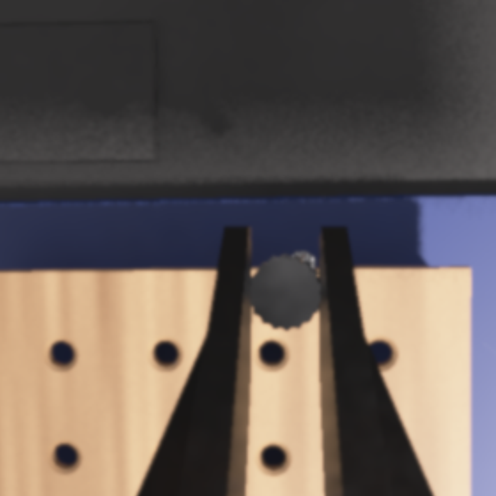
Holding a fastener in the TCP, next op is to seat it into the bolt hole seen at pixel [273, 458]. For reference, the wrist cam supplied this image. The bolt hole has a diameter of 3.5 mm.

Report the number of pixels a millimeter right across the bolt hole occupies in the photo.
8.2

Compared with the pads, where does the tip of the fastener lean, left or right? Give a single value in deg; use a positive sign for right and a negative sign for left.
+5

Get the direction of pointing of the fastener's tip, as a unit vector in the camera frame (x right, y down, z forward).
[0.16, -0.11, 0.98]

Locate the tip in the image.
(301, 264)

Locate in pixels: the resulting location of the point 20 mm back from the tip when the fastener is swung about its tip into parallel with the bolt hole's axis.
(297, 293)

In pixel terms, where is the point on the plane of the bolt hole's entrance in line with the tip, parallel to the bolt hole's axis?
(303, 254)

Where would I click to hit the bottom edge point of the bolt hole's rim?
(273, 472)

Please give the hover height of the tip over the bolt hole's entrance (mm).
9 mm

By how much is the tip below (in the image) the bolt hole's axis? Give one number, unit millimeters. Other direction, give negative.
-25

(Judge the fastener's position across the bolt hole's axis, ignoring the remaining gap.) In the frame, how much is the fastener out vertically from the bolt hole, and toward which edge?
25 mm, toward the top edge

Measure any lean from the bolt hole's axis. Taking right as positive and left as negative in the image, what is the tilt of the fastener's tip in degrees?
3°

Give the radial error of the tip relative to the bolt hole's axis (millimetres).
26 mm
